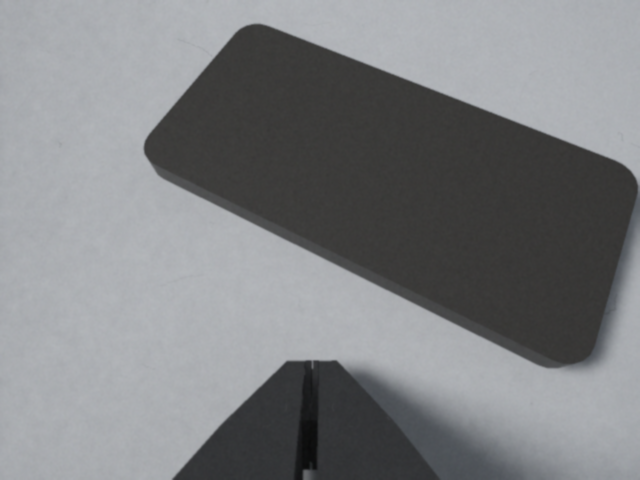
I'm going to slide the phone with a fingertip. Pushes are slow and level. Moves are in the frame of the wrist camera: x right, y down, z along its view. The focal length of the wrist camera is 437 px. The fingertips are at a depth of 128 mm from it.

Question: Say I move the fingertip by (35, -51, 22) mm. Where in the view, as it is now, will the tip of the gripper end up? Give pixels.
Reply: (416, 212)

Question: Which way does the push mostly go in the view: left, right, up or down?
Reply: up

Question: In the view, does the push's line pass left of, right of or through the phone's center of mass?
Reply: Right of it

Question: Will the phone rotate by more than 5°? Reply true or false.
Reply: true

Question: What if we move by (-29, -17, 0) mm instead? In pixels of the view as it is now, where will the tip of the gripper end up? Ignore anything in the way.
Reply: (213, 322)

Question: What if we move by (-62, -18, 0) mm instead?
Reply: (100, 319)
